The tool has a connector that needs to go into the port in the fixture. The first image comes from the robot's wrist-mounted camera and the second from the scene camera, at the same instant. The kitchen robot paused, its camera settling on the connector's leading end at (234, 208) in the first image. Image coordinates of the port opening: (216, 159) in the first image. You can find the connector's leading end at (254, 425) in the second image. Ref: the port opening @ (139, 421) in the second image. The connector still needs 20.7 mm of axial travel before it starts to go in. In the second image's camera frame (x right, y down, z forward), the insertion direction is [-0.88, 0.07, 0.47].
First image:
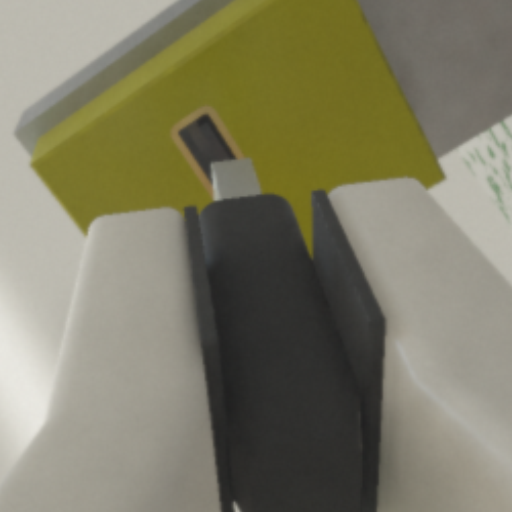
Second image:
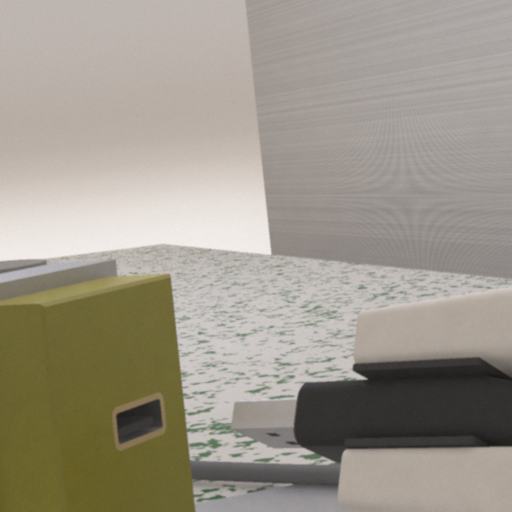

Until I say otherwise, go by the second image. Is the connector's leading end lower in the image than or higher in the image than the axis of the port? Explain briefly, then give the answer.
Tip at (254, 425), port at (139, 421)
Gap along the axis ≈ 20.7 mm
Pushed straight in, it lands at (141, 425)
Its miss has a component of 4.0 px down in the image
Scale that way ≈ 6.37 px/mm
Offset = 4.0 / 6.37 = 0.6 mm
Answer: Lower
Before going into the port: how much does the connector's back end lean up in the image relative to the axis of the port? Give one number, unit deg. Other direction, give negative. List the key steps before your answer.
Tip at (254, 425)
30 mm back along its center line: (426, 420)
If it were straight, that would be at (434, 425)
The difference has a component of 5.1 px up in the image
At about 7.08 px/mm, that's 5.1 / 7.08 = 0.7 mm
Its back end leans asin(0.7 / 30) = 1° that way, so its tip points down in the image
Answer: 1
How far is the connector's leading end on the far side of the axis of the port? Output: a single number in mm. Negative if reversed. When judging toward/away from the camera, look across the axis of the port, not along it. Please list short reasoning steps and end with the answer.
The second image: tip at (254, 425), port at (139, 421)
The first image: tip at (234, 208), port at (216, 159)
Let g be the gap along the axis, d the offset away from the second image's camera, and s the offset downward in the second image
s ≈ 0.6 mm
In the second image it looks 17.4 mm out along the axis: 0.82 g + 0.57 d = 17.4
In the first image it looks 5.9 mm out along the axis: 0.32 g - 0.94 d - 0.08 s = 5.9
Solving: g = 20.7 mm, d = 0.7 mm
Answer: 0.7
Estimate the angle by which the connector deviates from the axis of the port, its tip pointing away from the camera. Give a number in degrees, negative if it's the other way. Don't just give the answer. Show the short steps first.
Tip at (254, 425)
30 mm back along its center line: (426, 420)
If it were straight, that would be at (434, 425)
The difference has a component of 6.5 px closer to the camera
At about 2.88 px/mm, that's 6.5 / 2.88 = 2.3 mm
Its back end leans asin(2.3 / 30) = 4° that way, so its tip points farther from the camera
Answer: 4
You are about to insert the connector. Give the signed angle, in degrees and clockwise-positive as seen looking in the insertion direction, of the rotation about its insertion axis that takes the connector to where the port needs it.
-27°
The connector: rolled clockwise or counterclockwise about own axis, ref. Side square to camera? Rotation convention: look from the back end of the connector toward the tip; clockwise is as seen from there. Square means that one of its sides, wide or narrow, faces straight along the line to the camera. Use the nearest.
Clockwise
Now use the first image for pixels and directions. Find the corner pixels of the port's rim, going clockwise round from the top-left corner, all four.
(176, 132), (207, 111), (253, 185), (224, 203)
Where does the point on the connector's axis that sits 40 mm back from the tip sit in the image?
(292, 442)
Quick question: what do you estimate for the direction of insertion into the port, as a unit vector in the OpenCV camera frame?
[-0.03, -0.51, 0.86]
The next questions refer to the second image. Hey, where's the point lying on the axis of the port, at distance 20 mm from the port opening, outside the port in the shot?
(247, 420)
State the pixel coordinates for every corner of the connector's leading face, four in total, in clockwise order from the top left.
(233, 400), (277, 420), (273, 449), (229, 429)
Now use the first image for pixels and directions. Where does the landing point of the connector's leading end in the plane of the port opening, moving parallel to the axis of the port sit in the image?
(218, 153)
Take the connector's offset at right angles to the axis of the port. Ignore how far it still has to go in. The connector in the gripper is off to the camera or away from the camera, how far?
To the camera, 0.7 mm.
